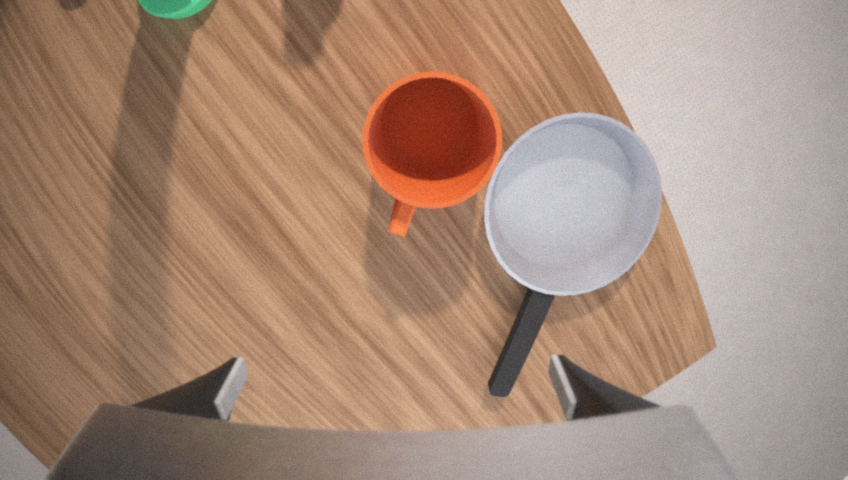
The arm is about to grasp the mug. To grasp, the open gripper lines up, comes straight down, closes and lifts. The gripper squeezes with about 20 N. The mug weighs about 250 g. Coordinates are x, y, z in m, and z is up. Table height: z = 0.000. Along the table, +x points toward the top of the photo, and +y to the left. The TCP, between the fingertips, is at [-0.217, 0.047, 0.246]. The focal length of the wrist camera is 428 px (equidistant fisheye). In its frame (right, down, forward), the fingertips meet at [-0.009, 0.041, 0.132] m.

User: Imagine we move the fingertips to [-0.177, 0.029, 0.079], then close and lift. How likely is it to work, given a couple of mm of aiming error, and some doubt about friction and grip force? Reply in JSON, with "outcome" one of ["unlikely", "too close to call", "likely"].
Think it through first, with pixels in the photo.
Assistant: Open fingertips: [356, 151] and [511, 148]
Their height above the table: 0.079 m
Way in: clear.
The fingers overlap it by 0.015 m from their tips.
Width at the pads: 0.084 m
Once gripped, the pads press on it head-on.
Weight: about 250 g
Center of mass: [427, 137], 0.007 m horizontally from the middle of where it's gripped
The pads can hold that.
Answer: {"outcome": "likely"}

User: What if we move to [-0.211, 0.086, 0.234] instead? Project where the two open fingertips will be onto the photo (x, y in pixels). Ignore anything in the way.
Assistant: [164, 326] and [429, 332]

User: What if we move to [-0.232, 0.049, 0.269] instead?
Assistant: [231, 441] and [552, 443]
